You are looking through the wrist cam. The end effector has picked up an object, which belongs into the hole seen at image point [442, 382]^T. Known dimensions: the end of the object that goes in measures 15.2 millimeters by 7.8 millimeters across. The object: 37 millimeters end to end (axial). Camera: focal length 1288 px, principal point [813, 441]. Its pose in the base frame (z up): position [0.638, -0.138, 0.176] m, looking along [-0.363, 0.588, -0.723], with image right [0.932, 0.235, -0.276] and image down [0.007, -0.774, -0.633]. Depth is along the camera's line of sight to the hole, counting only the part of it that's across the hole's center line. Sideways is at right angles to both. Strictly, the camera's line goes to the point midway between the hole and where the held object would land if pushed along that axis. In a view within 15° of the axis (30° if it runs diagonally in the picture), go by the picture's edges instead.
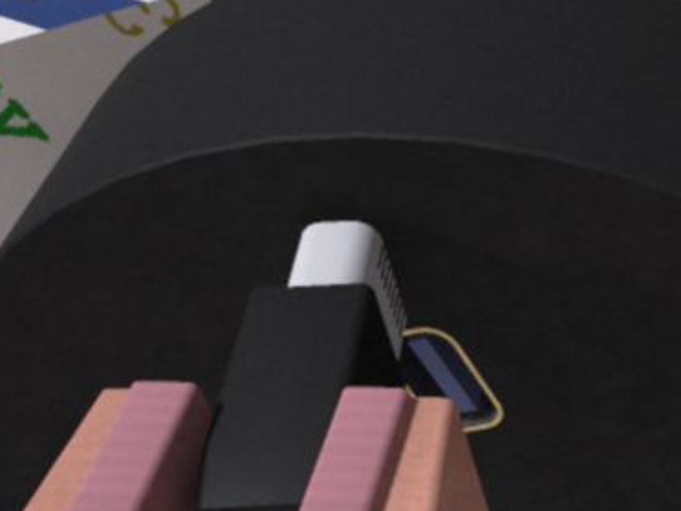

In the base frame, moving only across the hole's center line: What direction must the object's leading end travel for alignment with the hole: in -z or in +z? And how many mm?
-z, 19 mm
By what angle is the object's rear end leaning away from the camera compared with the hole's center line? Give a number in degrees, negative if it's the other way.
-4
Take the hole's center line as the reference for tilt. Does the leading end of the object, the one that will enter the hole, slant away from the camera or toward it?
away
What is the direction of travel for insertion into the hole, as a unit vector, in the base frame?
[-0.22, 0.98, 0.00]
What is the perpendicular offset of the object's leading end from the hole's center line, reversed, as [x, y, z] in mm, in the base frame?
[-0.7, -0.2, -18.6]
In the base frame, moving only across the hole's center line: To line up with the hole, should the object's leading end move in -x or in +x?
-x
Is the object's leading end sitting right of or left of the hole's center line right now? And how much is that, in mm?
Left, 12 mm
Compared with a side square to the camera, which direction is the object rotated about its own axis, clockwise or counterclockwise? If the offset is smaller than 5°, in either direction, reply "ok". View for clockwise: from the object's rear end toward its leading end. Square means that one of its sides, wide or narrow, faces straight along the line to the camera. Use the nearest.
Counterclockwise
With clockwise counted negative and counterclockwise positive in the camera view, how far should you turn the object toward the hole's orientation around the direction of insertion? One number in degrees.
+17°
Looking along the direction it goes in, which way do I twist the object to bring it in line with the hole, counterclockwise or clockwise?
Twist it 17° counterclockwise.
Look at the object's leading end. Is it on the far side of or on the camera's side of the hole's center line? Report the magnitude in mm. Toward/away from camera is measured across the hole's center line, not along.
Camera's side, 14 mm
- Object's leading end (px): [355, 278]
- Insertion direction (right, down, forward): [0.03, -0.76, 0.65]
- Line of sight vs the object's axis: 43°
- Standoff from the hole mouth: 3 mm
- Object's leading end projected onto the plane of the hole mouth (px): [362, 262]
